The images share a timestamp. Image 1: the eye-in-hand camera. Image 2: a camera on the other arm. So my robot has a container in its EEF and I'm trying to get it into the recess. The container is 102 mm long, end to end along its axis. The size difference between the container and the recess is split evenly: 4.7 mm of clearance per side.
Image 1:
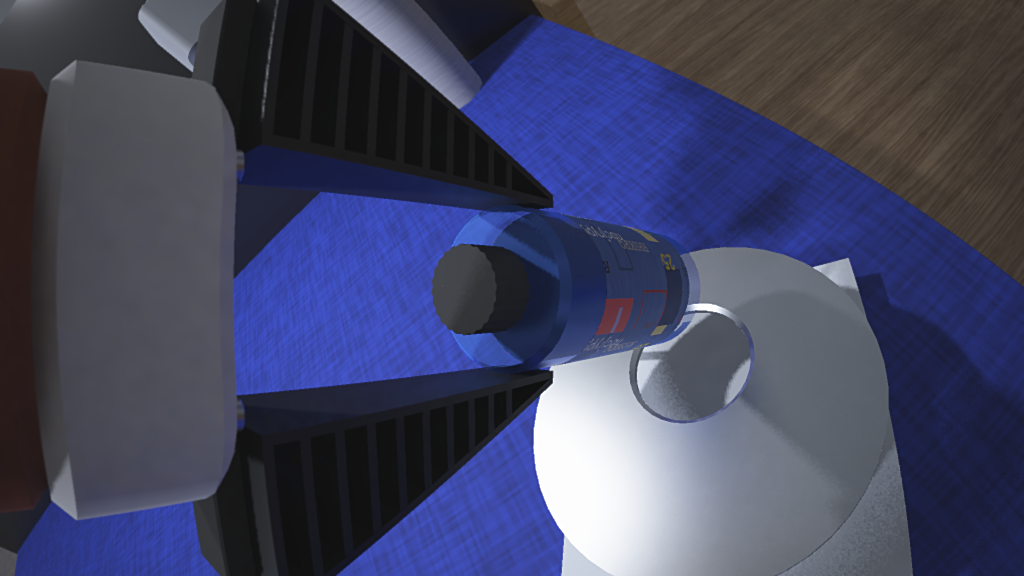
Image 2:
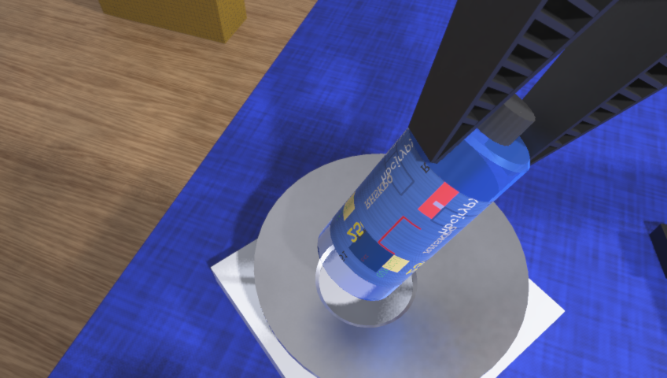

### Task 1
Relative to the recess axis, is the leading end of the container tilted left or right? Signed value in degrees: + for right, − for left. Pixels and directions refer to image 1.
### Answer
21.1
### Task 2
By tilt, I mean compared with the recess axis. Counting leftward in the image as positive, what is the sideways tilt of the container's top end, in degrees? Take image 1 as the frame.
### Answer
21.1°
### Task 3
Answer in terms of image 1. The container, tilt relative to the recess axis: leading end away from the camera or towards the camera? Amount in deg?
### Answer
Away, 24.7 degrees
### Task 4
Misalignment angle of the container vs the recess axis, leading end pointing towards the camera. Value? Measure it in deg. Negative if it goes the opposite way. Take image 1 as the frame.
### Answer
-24.7
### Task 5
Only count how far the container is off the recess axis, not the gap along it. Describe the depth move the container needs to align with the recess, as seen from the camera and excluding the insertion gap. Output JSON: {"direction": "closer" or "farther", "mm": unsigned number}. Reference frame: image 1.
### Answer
{"direction": "closer", "mm": 13.8}
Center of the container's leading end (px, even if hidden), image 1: (650, 288)
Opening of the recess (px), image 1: (690, 360)
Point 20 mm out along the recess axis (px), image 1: (676, 339)
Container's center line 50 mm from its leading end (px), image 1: (581, 289)
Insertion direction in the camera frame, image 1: [0.52, 0.53, 0.67]
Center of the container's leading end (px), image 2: (354, 262)
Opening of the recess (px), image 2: (366, 277)
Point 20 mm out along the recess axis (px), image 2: (368, 260)
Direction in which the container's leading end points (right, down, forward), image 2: [-0.51, 0.64, 0.57]
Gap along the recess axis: 39.1 mm
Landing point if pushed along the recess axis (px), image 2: (351, 296)
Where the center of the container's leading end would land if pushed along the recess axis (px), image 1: (679, 335)
